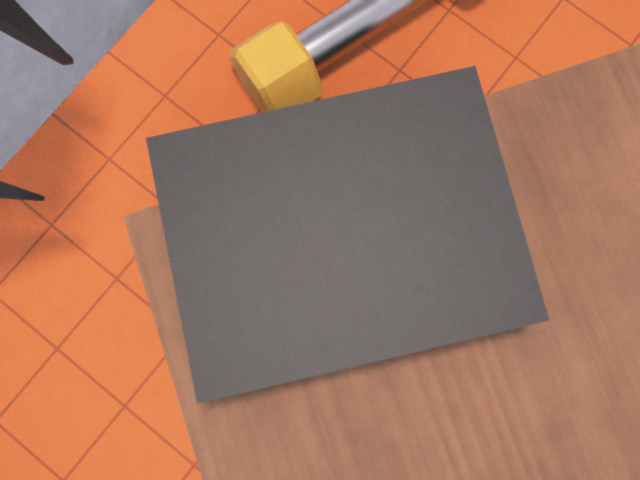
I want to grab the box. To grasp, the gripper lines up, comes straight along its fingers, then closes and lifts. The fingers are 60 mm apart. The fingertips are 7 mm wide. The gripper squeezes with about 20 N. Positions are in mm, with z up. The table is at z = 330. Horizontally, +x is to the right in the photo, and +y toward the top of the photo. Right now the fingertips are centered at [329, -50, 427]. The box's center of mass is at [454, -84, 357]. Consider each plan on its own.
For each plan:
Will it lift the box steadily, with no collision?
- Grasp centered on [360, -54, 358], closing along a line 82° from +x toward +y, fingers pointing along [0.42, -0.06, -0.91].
No.
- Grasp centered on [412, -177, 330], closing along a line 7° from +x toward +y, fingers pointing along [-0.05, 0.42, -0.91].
No.
